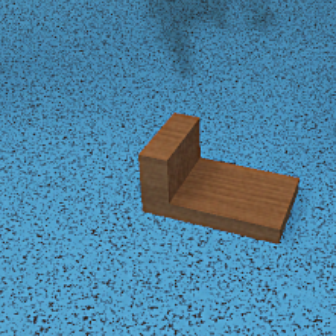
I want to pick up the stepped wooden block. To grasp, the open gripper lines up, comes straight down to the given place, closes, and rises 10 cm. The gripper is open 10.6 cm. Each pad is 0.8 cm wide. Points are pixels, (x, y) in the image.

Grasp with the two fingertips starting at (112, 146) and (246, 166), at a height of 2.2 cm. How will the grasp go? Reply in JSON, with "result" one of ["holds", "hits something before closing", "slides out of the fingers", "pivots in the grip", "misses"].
{"result": "holds"}
